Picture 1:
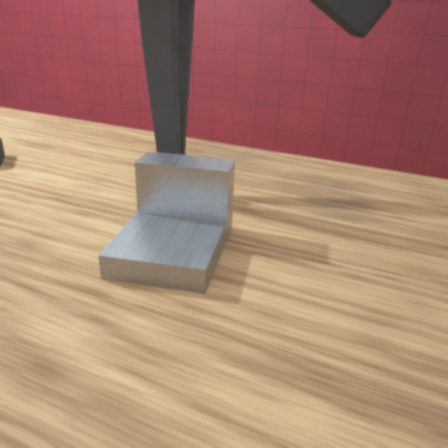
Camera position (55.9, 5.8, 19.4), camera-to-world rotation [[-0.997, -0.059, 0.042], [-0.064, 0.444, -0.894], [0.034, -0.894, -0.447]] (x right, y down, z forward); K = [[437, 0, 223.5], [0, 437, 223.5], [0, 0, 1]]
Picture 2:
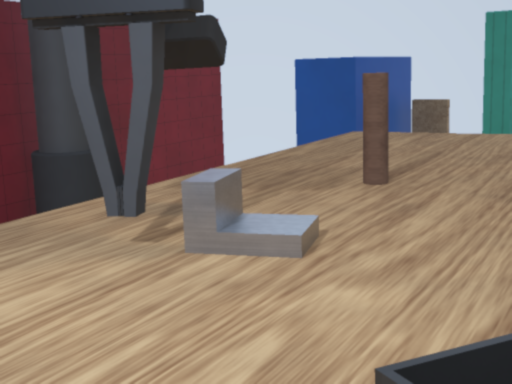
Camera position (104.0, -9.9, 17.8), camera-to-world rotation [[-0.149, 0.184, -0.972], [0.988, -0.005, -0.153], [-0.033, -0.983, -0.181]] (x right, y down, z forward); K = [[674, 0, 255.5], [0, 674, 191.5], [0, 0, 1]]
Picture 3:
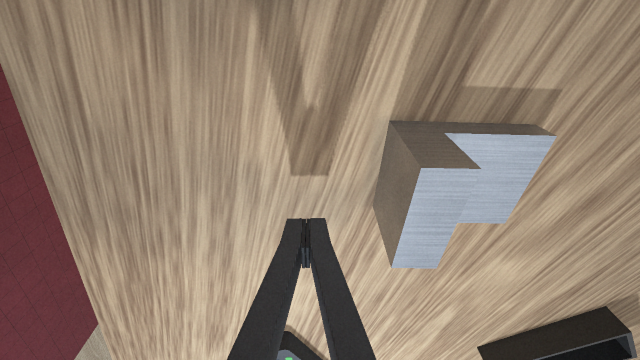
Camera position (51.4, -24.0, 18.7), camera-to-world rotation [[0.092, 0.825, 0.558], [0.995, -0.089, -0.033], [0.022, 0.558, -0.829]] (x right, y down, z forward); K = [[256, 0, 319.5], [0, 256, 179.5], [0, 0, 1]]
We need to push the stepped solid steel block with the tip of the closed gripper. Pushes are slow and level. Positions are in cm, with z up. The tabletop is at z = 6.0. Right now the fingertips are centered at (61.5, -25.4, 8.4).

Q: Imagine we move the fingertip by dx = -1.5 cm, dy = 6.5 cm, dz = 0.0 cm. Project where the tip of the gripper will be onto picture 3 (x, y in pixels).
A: (428, 198)

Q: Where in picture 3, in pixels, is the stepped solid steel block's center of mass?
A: (439, 185)

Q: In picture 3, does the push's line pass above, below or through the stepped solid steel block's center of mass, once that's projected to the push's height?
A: Through it

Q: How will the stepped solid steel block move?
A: It slides along with almost no turn.
